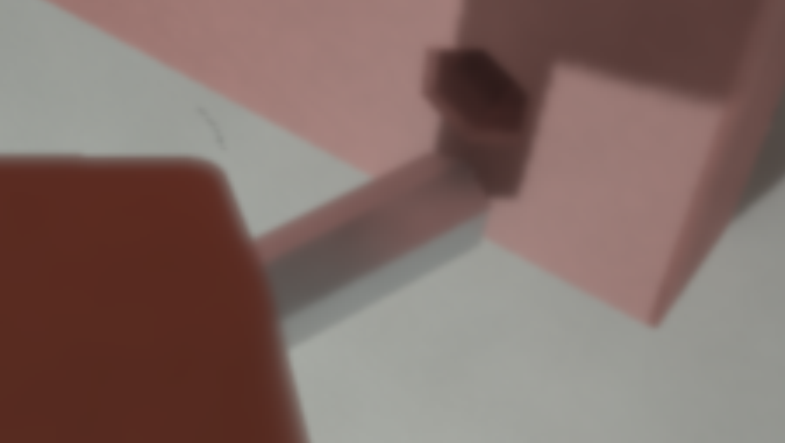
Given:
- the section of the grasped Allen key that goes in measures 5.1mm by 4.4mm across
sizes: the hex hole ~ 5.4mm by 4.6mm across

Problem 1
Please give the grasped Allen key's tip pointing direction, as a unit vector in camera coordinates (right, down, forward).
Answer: [0.79, -0.41, 0.46]

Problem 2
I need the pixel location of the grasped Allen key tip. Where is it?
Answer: (458, 196)

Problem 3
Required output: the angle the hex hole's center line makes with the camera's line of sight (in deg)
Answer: 52

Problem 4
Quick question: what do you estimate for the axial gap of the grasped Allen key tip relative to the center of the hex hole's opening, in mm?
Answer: 0.8

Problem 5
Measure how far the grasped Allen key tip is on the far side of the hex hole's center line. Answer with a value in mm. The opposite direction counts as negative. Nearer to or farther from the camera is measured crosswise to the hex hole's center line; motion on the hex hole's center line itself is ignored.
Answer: 5.6

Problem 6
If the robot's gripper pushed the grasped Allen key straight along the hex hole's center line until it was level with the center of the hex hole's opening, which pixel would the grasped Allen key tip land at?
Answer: (467, 185)

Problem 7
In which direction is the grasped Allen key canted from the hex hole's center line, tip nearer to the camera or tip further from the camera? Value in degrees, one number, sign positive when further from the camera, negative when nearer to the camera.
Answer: 3

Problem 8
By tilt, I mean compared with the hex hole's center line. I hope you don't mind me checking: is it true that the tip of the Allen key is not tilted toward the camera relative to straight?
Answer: Yes
